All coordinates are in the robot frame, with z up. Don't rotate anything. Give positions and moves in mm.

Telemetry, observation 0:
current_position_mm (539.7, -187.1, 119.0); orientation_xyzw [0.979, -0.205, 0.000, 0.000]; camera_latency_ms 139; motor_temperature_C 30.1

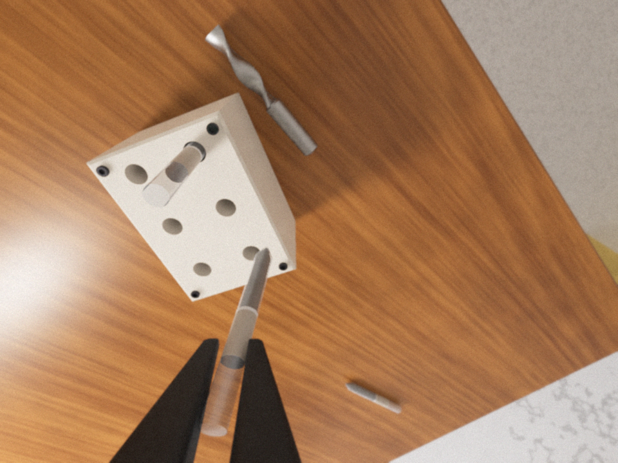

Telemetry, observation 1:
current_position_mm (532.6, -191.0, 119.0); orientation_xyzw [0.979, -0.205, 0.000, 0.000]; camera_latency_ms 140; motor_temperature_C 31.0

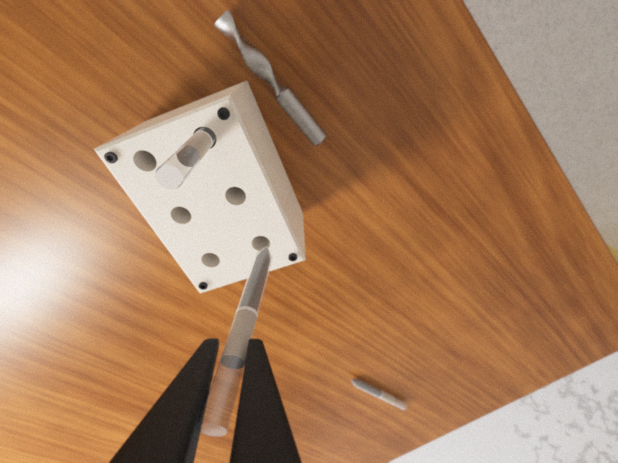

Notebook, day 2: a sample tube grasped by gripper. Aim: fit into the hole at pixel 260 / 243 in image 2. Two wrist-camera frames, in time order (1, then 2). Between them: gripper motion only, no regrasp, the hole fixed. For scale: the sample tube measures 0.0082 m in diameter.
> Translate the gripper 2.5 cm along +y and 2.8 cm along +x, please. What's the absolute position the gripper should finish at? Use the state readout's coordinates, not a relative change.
(560.6, -166.0, 119.0)
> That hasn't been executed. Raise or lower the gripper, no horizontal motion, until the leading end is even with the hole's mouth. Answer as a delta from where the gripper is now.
(0.0, 0.0, -9.2)
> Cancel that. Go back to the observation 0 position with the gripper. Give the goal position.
(539.7, -187.1, 119.0)
